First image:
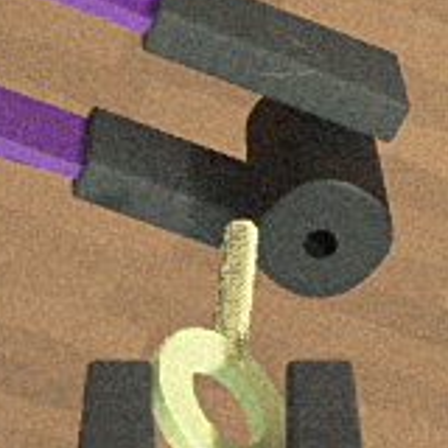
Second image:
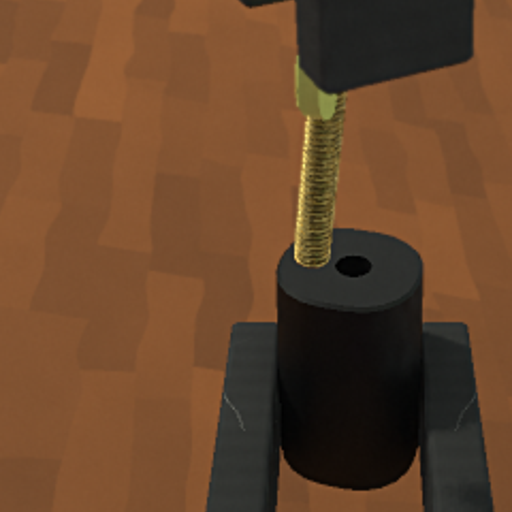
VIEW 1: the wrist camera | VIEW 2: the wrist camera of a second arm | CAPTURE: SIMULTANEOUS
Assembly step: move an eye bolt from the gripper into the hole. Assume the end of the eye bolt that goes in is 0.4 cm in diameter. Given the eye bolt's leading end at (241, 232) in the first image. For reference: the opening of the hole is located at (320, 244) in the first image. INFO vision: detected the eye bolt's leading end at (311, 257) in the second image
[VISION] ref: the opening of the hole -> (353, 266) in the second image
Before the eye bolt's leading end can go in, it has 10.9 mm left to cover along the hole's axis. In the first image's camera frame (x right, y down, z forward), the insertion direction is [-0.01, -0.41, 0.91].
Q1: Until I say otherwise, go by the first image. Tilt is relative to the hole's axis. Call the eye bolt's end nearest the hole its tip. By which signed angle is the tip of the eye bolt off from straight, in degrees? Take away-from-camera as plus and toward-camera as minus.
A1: -3°

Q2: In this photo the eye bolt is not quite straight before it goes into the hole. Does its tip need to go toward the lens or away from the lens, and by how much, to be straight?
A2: Away from the lens, 3°

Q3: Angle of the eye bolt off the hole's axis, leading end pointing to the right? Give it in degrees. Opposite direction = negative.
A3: 6

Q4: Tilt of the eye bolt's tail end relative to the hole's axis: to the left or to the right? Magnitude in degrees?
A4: left, 6°

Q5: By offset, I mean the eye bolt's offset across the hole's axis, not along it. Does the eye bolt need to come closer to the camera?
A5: No.

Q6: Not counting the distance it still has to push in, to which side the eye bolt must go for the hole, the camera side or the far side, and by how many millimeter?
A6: To the far side, 10.7 mm.
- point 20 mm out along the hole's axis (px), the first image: (333, 346)
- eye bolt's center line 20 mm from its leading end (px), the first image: (228, 349)
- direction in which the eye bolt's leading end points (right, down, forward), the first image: [0.09, -0.46, 0.89]
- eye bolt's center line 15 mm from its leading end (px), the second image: (322, 143)
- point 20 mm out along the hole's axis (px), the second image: (353, 124)
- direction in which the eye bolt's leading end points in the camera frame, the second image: [-0.09, 0.88, 0.47]
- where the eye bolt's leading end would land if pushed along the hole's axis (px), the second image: (312, 337)
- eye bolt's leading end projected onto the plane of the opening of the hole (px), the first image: (238, 180)

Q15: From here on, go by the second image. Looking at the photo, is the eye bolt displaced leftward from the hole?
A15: Yes

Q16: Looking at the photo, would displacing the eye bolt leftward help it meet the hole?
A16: No
